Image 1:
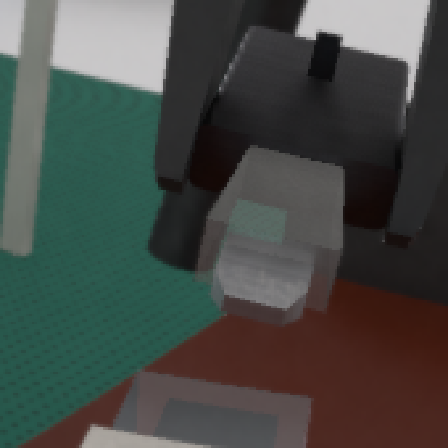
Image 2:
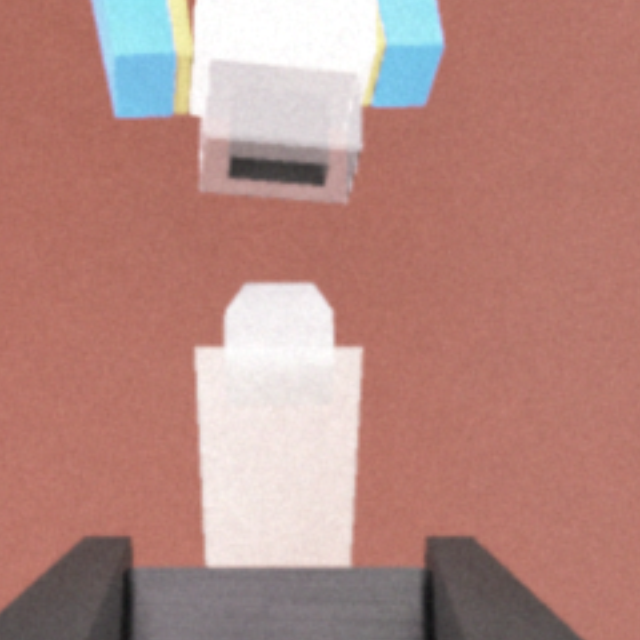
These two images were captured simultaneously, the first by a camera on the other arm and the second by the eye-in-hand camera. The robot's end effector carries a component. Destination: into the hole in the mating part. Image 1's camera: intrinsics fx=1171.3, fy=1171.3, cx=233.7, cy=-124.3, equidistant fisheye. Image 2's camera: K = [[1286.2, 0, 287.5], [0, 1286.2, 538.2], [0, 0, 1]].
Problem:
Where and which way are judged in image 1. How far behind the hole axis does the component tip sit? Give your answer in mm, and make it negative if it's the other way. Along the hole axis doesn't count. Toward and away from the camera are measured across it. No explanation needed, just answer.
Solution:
-3
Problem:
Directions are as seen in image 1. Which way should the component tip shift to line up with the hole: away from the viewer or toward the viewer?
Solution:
Away
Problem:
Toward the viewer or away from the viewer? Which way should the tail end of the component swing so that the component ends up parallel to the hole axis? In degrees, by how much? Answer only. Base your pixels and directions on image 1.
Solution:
2° away
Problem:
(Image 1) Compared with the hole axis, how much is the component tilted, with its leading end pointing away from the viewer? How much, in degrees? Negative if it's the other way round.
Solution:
2
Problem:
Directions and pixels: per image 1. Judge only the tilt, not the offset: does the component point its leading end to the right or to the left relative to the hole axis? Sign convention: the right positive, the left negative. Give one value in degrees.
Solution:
1
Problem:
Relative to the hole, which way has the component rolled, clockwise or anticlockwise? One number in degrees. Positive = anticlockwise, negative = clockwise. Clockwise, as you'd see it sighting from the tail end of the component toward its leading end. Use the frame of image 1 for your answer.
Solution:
7
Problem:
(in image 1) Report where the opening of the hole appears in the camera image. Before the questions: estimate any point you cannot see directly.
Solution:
[221, 422]
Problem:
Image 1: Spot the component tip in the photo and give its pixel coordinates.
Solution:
[253, 310]
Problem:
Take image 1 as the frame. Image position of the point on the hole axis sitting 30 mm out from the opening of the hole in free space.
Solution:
[264, 289]
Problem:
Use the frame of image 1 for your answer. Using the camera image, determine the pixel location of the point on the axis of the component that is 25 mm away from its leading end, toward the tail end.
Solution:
[281, 214]
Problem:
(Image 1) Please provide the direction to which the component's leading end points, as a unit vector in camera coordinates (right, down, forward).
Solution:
[-0.17, 0.21, -0.96]
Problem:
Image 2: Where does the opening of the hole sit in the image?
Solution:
[278, 171]
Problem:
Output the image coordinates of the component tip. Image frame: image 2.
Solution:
[279, 290]
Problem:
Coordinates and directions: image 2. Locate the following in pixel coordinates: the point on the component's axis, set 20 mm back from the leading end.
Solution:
[278, 447]
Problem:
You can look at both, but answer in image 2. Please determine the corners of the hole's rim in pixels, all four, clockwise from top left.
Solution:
[230, 156], [329, 164], [324, 186], [227, 178]
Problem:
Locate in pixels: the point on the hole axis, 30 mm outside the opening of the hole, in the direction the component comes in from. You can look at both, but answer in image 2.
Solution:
[275, 391]
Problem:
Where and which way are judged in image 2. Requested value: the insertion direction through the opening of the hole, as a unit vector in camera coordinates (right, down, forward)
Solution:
[0.01, -0.93, 0.38]
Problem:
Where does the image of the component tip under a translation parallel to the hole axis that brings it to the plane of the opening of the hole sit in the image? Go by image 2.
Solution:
[281, 153]
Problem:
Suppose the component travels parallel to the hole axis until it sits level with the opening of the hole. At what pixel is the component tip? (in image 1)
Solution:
[224, 398]
